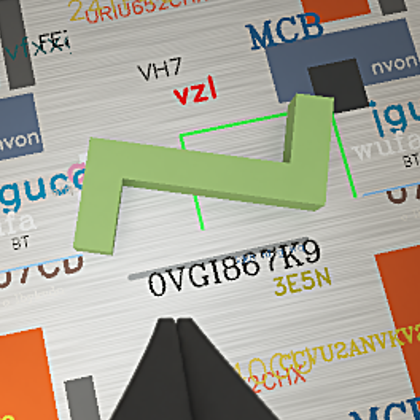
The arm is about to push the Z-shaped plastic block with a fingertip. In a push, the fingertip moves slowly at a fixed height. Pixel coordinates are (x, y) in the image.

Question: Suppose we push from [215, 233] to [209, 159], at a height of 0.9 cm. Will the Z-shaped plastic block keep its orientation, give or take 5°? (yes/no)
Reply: no
